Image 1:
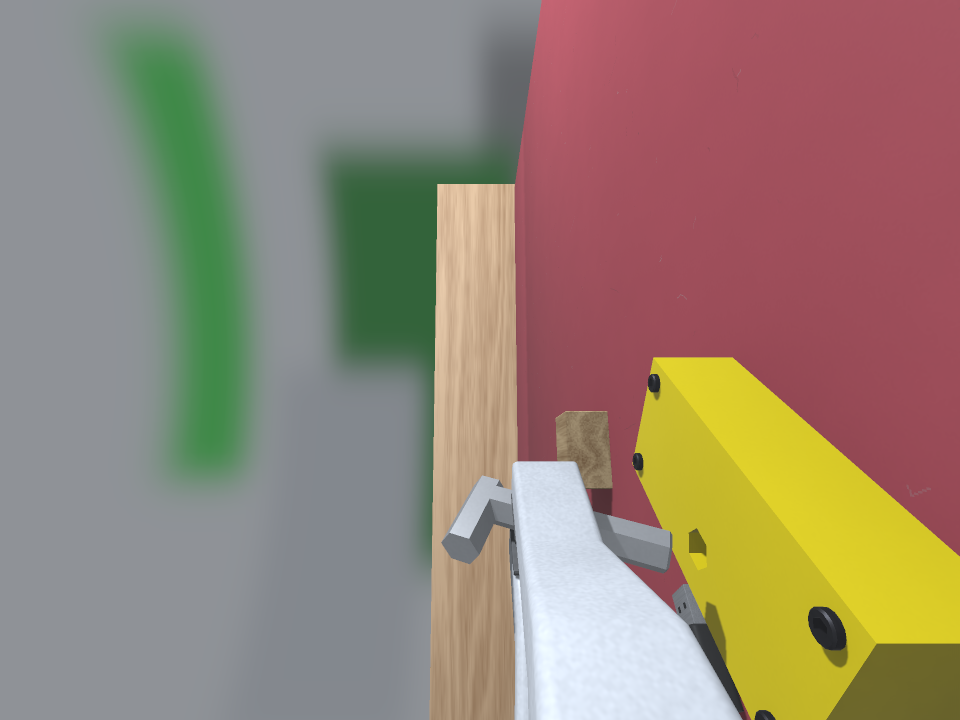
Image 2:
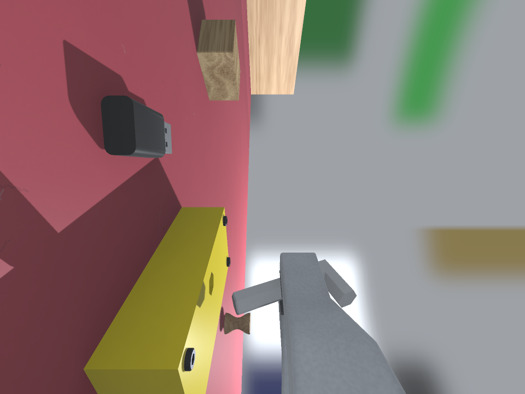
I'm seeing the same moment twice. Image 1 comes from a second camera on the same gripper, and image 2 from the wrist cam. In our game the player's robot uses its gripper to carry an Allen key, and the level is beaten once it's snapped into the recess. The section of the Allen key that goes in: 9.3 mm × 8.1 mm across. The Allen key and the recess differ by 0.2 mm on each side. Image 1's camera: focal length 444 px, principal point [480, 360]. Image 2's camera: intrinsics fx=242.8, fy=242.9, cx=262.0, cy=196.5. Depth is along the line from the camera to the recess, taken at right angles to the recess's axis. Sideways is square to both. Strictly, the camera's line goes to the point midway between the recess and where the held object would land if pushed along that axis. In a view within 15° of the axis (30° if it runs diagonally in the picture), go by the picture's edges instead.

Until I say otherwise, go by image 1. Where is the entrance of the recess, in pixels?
[697, 549]
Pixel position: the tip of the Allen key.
[669, 553]
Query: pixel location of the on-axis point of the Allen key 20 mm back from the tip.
[577, 527]
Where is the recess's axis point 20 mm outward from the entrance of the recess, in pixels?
[612, 549]
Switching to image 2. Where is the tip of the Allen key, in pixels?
[234, 304]
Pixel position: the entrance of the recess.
[211, 283]
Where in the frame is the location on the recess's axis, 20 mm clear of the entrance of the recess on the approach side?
[260, 283]
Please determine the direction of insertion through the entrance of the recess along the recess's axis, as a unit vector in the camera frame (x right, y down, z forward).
[-1.00, 0.00, 0.00]
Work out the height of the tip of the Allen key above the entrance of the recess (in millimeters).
10
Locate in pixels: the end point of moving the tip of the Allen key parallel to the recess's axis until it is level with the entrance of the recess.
[210, 304]
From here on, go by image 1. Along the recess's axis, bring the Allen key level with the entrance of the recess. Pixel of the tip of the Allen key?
[713, 553]
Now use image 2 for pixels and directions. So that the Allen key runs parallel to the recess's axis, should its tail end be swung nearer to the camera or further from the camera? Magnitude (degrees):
13.9° nearer
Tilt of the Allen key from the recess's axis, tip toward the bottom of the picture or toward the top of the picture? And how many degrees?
16.6° down
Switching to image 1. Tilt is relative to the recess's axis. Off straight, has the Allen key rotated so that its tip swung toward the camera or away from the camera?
Toward the camera
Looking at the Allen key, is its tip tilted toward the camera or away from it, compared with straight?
toward
